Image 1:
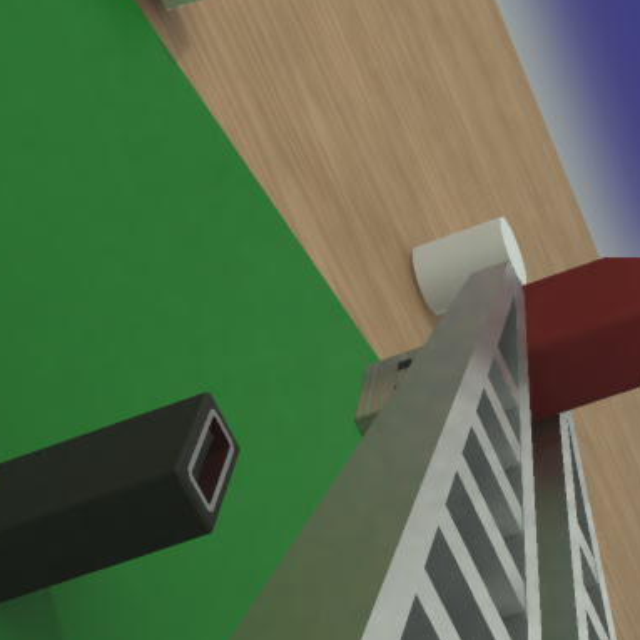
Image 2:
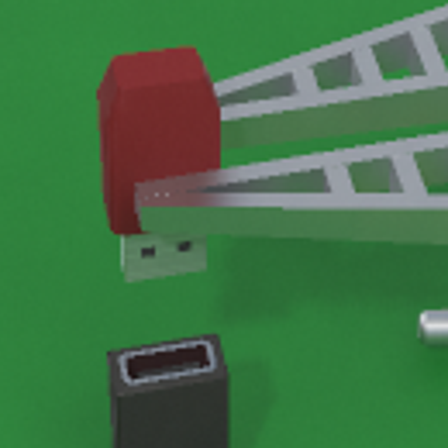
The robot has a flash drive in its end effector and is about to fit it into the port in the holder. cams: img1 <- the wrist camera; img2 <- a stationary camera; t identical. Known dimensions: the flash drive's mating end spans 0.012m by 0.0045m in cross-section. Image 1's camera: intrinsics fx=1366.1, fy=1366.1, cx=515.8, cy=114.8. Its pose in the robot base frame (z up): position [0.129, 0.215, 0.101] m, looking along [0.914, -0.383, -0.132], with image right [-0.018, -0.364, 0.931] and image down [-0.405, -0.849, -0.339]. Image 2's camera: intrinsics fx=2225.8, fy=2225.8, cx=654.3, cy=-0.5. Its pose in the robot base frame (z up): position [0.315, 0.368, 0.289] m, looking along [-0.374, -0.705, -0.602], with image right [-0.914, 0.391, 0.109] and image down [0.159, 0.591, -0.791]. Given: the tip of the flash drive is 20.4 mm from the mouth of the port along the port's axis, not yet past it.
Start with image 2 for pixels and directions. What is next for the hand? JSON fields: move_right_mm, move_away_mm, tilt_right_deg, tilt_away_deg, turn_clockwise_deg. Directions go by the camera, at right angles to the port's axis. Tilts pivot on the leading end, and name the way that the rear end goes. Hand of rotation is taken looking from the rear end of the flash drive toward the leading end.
{"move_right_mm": 0.0, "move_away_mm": 0.0, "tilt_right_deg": 0, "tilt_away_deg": 0, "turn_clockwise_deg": 0}

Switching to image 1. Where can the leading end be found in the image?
(366, 406)

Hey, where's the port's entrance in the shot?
(211, 458)

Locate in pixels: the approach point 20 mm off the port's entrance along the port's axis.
(362, 407)

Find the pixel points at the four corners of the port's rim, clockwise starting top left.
(213, 414), (230, 445), (209, 506), (190, 473)

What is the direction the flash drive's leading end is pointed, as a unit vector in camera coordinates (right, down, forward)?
[-0.93, 0.34, 0.13]

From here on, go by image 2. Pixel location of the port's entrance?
(167, 362)

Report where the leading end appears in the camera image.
(164, 267)

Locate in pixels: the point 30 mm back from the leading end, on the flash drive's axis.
(159, 113)

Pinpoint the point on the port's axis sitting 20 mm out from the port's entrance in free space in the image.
(164, 269)

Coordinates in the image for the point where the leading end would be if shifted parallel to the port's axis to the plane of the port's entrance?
(167, 362)

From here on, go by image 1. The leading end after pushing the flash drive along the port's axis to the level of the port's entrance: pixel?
(211, 458)
